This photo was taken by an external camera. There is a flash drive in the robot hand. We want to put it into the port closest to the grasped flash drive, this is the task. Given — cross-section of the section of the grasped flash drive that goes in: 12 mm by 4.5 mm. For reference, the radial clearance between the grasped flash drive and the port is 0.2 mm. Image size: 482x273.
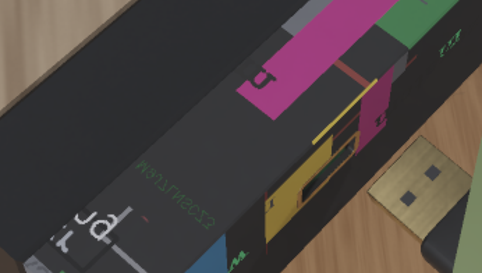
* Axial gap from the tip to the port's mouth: 8 mm
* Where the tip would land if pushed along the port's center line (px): (353, 135)

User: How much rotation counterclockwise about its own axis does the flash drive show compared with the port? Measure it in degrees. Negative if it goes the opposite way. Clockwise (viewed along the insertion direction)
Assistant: 14.5
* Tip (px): (395, 167)

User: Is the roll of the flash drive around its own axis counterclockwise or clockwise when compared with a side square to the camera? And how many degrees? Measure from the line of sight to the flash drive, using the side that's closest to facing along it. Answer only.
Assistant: 9.3° clockwise

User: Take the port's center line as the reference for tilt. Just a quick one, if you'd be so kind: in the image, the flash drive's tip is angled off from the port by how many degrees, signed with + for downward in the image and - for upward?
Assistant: -2.8°

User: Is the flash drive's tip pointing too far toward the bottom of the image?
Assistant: No
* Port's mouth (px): (328, 169)
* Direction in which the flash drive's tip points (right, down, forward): [-0.68, -0.55, 0.49]

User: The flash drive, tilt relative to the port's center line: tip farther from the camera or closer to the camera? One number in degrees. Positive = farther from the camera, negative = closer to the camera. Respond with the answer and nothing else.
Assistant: 8.0

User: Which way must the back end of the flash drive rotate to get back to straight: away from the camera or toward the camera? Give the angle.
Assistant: Away from the camera, 8.0°
